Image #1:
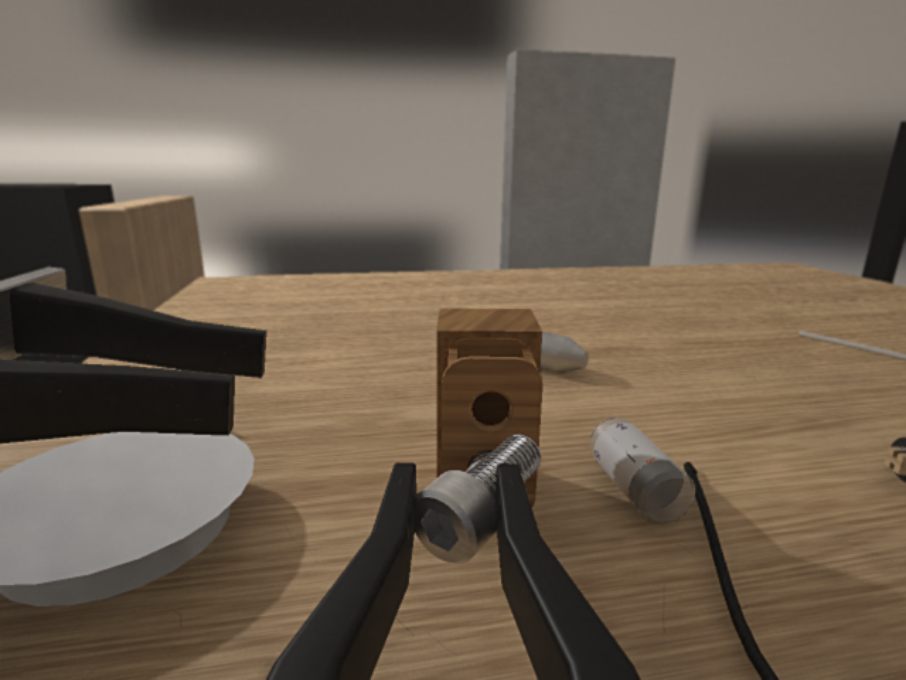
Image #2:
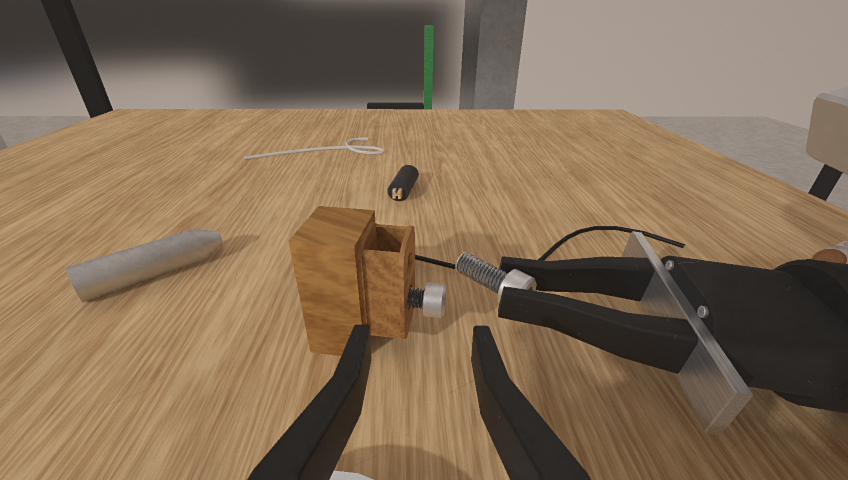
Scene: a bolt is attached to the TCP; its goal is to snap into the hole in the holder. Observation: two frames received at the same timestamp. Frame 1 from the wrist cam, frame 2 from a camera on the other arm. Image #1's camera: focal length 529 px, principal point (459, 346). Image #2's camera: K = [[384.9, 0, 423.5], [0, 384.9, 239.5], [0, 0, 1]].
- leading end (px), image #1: (523, 452)
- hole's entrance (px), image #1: (491, 410)
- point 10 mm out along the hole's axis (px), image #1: (492, 424)
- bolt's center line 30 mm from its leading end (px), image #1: (463, 507)
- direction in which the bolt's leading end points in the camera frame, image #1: [0.57, -0.28, 0.77]
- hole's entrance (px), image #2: (409, 264)
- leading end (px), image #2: (461, 261)
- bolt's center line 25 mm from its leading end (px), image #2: (501, 282)
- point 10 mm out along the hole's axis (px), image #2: (428, 266)
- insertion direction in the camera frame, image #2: [-0.99, -0.08, 0.12]
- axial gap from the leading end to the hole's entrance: 26.9 mm
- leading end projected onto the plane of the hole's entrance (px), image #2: (412, 257)
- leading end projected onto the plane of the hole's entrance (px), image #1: (514, 411)
